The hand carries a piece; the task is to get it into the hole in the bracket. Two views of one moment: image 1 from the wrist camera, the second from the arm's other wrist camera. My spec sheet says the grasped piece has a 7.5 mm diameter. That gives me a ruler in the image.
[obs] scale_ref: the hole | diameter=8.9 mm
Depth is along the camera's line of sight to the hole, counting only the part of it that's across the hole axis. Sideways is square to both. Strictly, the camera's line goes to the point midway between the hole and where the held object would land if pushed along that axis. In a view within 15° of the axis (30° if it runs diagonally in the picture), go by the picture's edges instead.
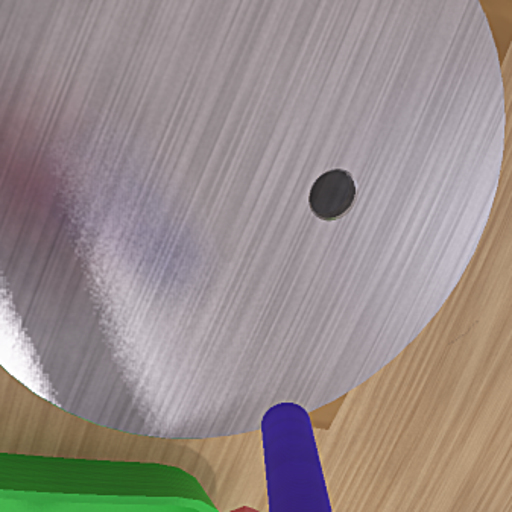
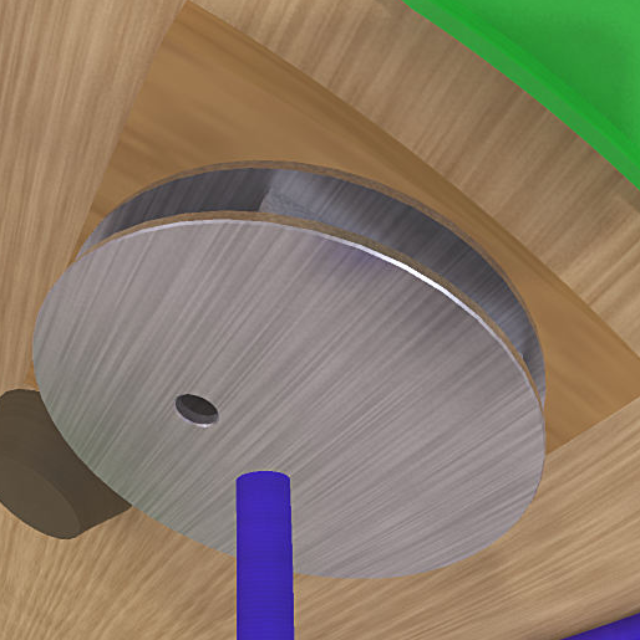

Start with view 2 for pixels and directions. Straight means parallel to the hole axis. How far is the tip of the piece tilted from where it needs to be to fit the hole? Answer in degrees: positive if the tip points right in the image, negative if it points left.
-19.8°

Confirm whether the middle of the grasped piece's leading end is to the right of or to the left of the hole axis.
right

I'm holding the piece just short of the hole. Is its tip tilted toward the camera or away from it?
Toward the camera.

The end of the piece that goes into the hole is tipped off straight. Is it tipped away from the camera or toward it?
toward

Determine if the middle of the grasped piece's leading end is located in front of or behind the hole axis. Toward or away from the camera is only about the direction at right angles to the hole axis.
in front

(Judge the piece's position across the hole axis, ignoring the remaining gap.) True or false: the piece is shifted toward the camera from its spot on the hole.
True
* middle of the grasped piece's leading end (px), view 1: (285, 424)
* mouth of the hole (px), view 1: (333, 195)
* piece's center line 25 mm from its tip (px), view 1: (299, 503)
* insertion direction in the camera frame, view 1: [-0.29, -0.23, 0.93]
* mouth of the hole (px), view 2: (195, 411)
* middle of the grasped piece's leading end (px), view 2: (263, 480)
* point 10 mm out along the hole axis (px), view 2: (178, 450)
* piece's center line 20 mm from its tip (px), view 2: (265, 624)
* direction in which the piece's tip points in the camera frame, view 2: [0.03, -0.90, 0.43]
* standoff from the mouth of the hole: 27.5 mm
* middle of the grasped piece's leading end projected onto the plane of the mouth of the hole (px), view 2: (307, 344)
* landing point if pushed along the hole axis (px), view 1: (228, 338)
